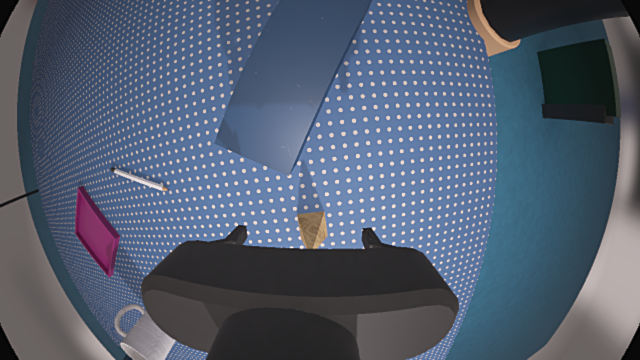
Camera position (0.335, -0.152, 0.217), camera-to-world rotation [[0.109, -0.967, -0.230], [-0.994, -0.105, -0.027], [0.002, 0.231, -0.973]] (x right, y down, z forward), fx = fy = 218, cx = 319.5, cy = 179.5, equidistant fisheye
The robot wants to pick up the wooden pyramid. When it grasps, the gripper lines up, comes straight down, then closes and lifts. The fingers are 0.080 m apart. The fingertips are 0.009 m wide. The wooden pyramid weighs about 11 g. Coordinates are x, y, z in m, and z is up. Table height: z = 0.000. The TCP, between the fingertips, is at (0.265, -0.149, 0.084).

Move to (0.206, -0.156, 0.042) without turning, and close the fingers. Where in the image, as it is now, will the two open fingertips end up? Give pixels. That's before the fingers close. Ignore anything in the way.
(268, 265) and (350, 267)

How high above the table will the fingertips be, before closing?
0.042 m

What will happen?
The fingers miss it, and close on air.

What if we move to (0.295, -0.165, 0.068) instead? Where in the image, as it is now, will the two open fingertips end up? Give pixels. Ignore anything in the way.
(275, 187) and (386, 189)

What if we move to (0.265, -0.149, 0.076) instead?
(250, 226) and (359, 228)

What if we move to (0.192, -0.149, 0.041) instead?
(262, 275) and (340, 277)

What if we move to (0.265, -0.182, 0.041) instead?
(298, 214) and (388, 214)

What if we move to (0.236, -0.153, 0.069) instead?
(258, 255) and (356, 257)

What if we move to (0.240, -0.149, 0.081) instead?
(249, 259) and (354, 262)

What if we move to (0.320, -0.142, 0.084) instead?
(238, 152) and (364, 152)

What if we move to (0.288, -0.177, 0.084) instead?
(287, 206) and (405, 206)
